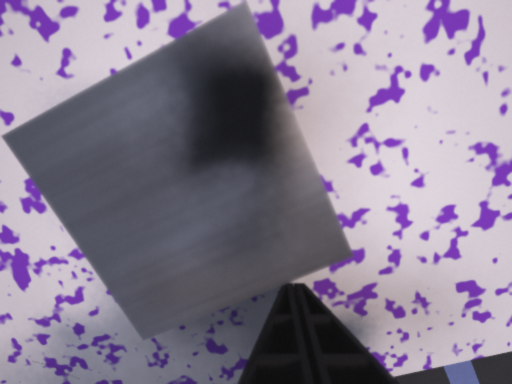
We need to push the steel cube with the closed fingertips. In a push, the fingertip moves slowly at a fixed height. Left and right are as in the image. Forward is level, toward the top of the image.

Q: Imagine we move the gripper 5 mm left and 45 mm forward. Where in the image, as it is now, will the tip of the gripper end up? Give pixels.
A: [280, 173]

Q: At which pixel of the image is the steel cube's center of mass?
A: [209, 173]

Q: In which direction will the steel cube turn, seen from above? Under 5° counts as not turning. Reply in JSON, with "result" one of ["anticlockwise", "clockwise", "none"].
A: {"result": "anticlockwise"}
